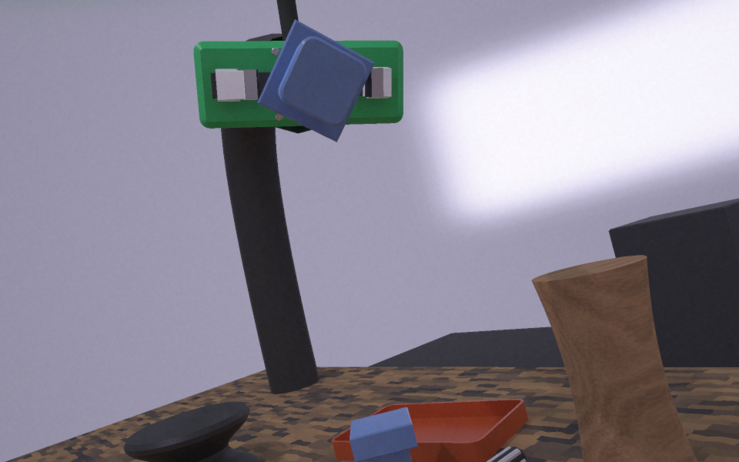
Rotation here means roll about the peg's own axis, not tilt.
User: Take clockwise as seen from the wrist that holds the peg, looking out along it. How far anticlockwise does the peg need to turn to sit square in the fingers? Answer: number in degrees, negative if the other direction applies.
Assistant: -27.7
